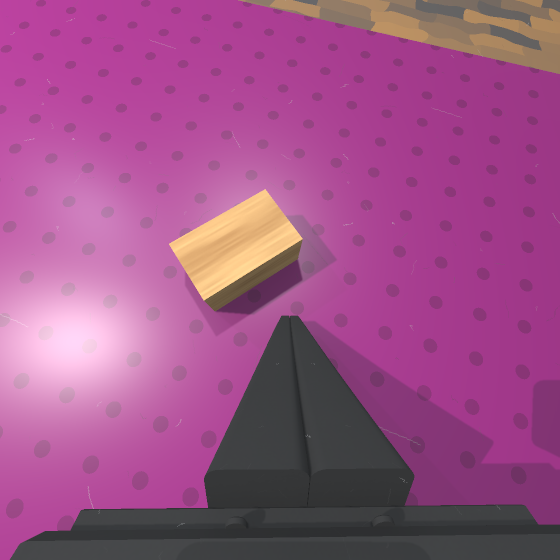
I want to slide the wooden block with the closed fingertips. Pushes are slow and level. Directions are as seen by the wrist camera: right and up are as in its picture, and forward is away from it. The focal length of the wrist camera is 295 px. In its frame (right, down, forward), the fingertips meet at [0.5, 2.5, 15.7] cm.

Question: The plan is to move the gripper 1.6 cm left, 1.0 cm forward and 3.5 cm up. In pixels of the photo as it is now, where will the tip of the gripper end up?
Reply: [260, 263]

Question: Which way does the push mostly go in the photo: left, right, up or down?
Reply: up

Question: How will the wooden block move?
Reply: It slides, and turns counterclockwise by about 15° (seen from above).
